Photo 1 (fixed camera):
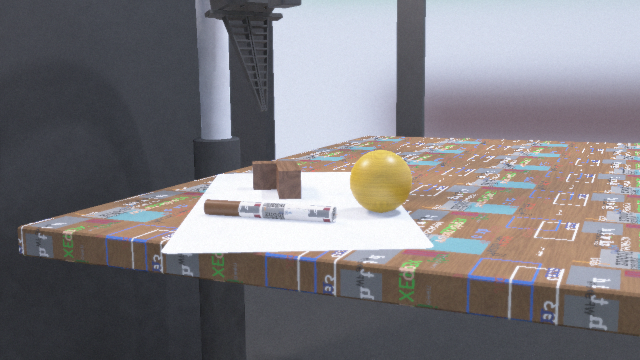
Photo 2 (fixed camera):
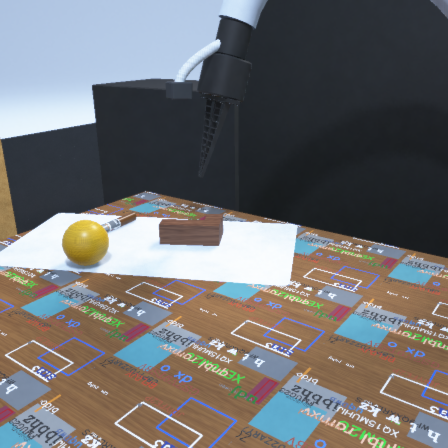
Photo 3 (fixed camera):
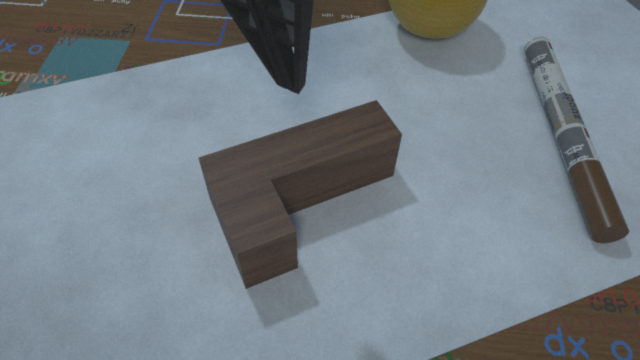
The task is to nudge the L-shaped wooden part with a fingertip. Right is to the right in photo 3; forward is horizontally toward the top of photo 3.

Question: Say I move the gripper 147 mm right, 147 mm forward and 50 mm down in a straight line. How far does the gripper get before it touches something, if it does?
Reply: All the way
